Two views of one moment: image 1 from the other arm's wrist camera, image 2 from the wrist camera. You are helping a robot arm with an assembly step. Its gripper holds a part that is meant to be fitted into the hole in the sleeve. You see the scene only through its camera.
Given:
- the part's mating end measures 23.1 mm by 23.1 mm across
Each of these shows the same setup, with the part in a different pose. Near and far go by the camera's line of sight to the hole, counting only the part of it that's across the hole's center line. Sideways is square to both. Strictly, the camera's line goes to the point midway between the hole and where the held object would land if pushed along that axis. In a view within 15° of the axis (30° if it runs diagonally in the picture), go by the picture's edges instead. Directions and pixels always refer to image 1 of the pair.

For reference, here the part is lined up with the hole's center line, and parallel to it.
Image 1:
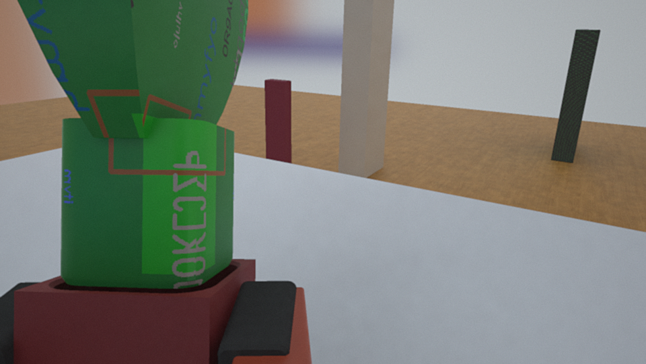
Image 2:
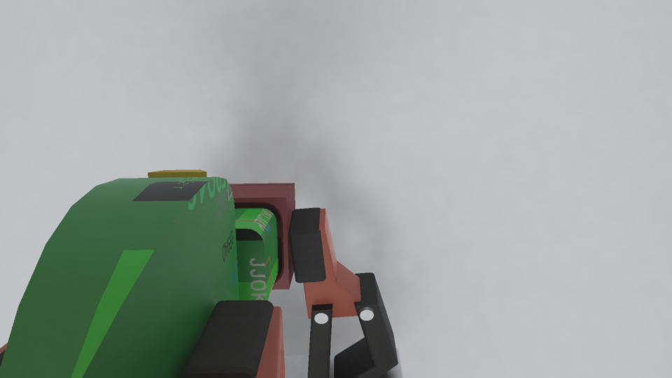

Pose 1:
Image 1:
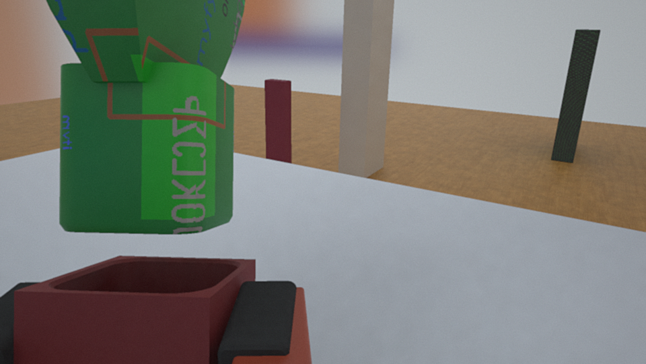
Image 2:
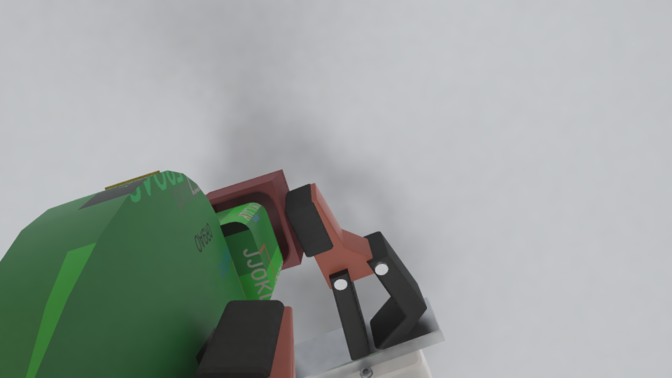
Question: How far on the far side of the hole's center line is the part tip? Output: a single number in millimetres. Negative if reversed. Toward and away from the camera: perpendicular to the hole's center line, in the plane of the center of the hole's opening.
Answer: 0
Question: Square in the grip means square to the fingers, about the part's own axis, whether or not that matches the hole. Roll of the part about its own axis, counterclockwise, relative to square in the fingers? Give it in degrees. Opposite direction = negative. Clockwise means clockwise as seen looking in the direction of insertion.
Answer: 17

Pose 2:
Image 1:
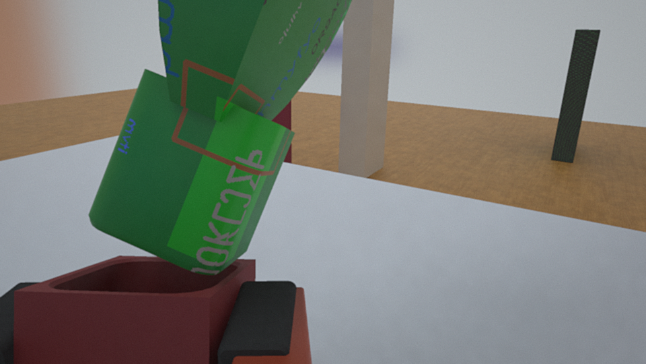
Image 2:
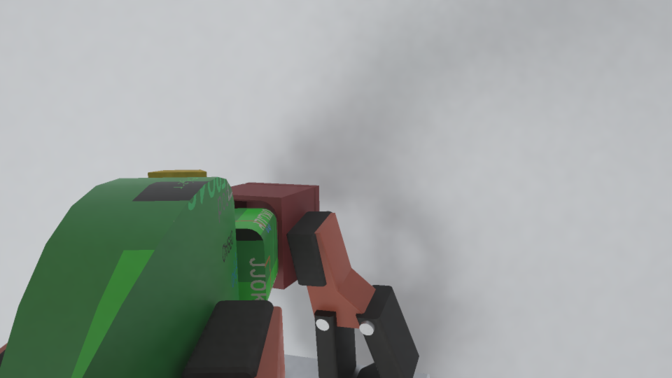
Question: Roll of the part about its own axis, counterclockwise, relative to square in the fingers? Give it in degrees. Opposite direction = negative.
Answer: 0

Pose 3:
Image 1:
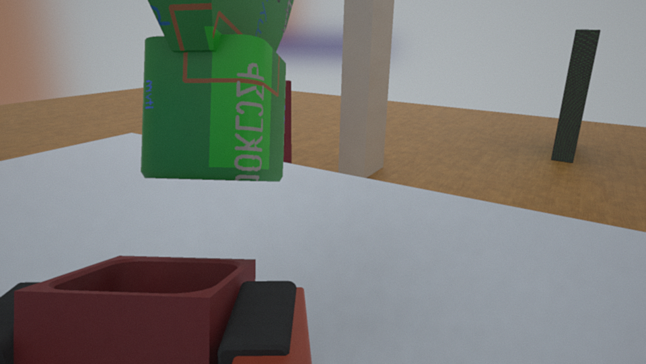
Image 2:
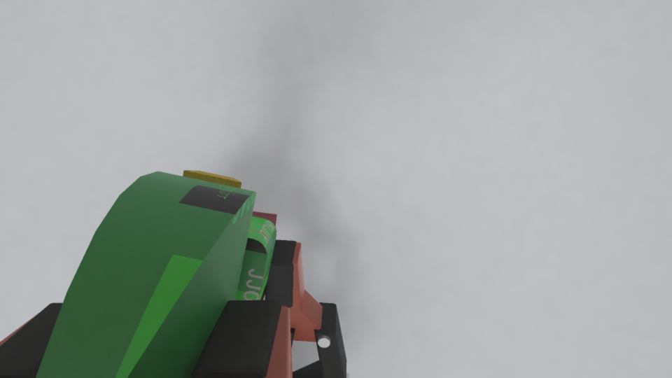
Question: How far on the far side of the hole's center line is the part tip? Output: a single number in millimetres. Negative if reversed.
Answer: 9
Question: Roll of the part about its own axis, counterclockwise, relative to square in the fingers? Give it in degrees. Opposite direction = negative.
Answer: -13

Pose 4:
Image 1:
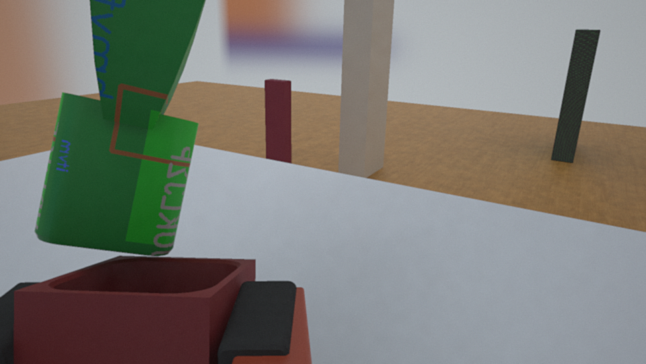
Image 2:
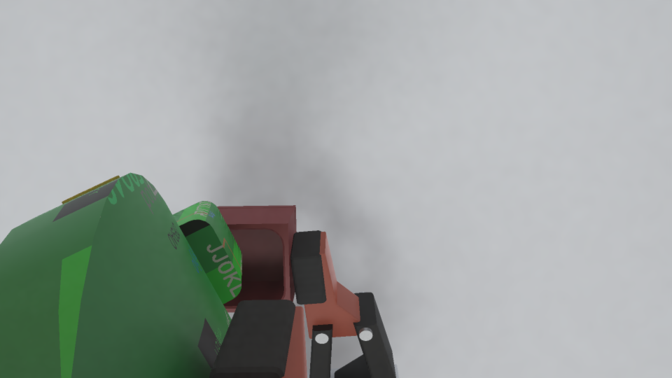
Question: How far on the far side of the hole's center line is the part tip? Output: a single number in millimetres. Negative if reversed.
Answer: 14
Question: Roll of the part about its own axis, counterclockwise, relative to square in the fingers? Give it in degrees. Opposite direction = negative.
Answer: 24

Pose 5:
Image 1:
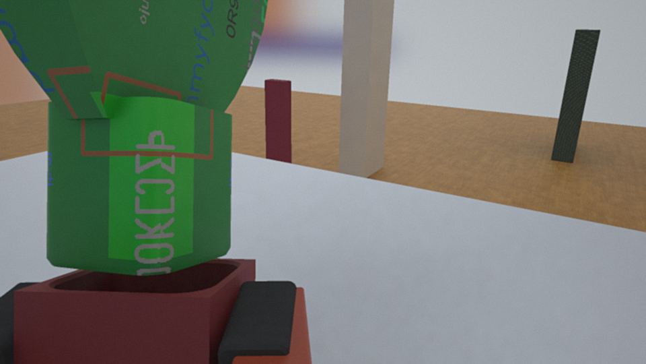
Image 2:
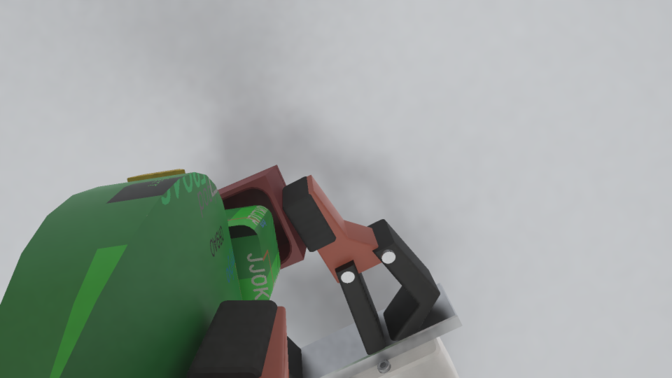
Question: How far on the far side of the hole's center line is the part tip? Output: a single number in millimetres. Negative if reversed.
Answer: -1
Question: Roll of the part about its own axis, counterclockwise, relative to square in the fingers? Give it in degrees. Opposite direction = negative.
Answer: 8
